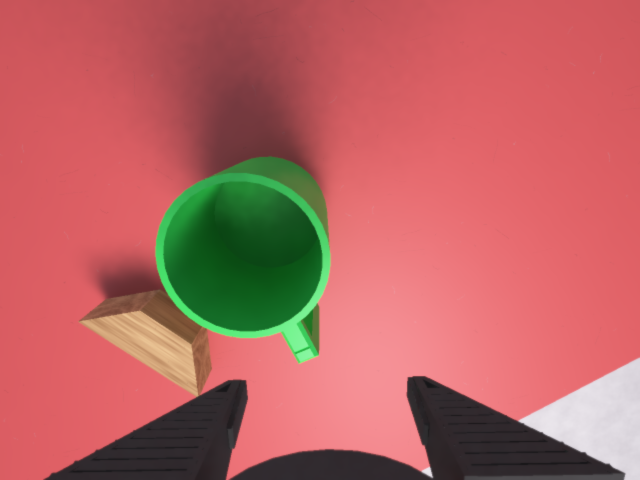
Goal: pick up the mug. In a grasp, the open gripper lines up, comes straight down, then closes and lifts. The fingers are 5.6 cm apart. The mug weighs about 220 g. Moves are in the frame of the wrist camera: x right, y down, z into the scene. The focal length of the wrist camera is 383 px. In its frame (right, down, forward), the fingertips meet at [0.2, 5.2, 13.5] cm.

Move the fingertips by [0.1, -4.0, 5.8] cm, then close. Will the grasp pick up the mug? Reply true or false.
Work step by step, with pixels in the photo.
Open fingertips: [270, 264] and [381, 262]
Their height above the table: 7.1 cm
Way in: clear.
The fingers overlap it by 1.9 cm from their tips.
Width at the pads: 0.5 cm
Once gripped, the pads press on it about 10° from head-on.
Weight: about 220 g
Center of mass: [265, 239], 3.4 cm horizontally from the middle of where it's gripped
The pads can hold that.
Answer: true
